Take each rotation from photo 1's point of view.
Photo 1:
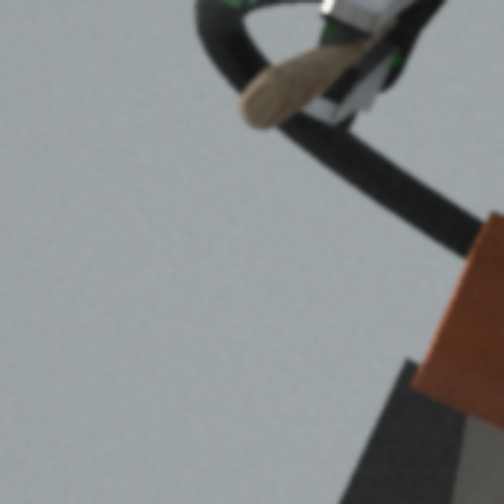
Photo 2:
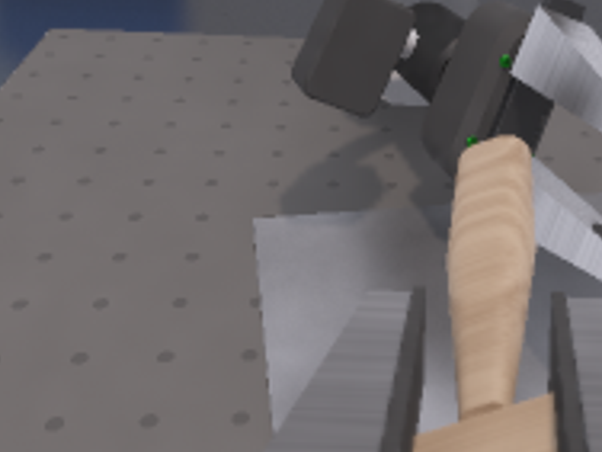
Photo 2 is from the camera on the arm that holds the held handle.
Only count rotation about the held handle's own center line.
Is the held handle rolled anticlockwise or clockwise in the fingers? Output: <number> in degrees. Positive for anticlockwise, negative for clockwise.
-21
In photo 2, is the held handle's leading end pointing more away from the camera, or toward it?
away
